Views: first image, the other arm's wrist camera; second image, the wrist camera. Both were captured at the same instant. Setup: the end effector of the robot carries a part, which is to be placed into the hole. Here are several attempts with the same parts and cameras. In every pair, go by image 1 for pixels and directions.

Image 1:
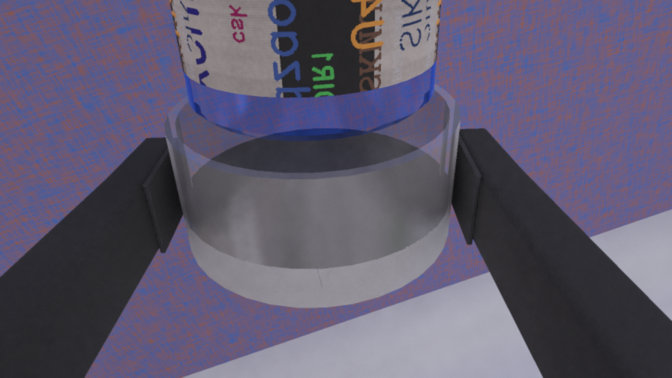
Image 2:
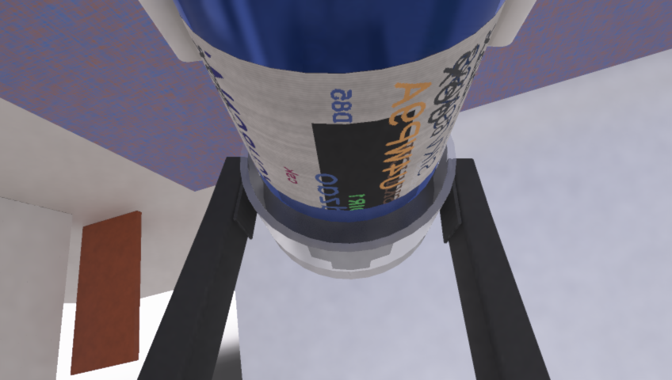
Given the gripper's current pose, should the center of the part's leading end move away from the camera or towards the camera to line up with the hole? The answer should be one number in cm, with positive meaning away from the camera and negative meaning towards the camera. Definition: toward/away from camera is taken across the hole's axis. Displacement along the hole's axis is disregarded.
0.00
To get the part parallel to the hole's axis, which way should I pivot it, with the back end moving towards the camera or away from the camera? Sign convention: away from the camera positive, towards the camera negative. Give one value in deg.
0
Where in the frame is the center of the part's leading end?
(312, 92)

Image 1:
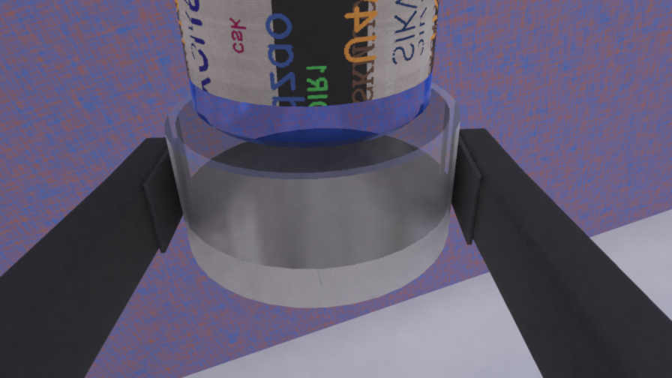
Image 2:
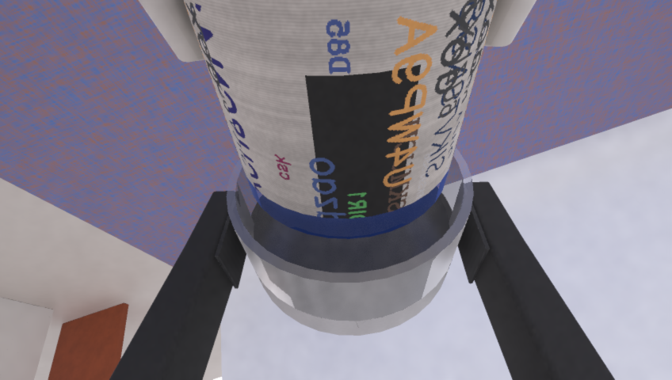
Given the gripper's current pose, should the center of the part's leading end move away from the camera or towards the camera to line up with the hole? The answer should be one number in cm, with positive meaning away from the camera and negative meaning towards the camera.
-0.30
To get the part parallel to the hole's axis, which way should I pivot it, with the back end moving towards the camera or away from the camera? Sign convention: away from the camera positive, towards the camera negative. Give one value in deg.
0
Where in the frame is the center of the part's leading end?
(312, 100)

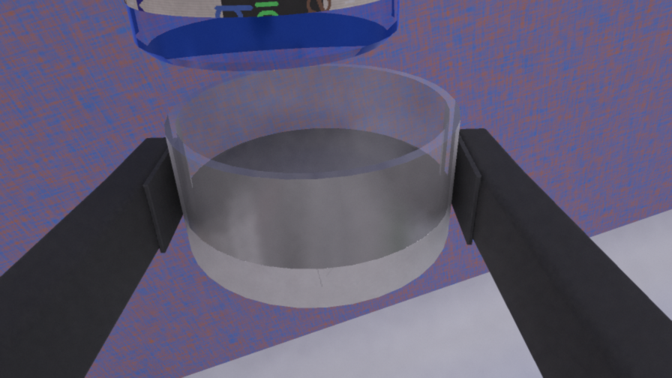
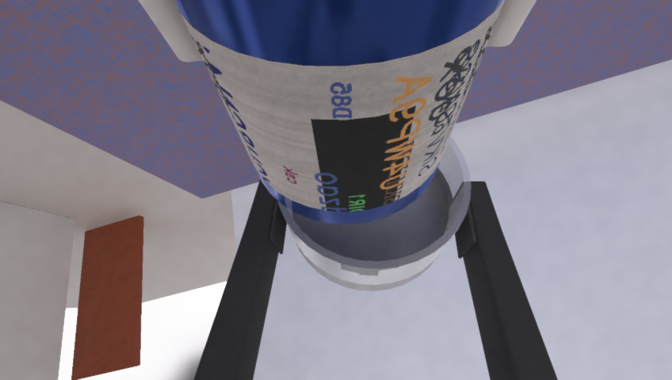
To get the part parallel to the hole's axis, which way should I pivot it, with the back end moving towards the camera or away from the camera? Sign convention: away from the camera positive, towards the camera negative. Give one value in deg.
-1
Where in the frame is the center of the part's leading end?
(270, 35)

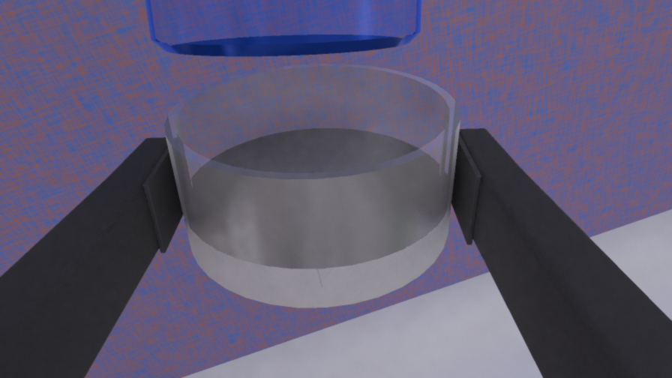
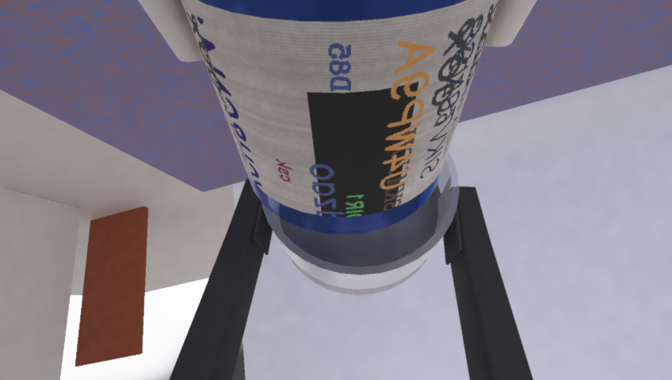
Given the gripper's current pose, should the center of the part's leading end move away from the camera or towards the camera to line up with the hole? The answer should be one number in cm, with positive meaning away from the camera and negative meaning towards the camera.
0.29
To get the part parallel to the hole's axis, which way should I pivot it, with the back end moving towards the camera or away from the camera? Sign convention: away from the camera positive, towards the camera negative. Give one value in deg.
-10
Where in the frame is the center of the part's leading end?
(289, 43)
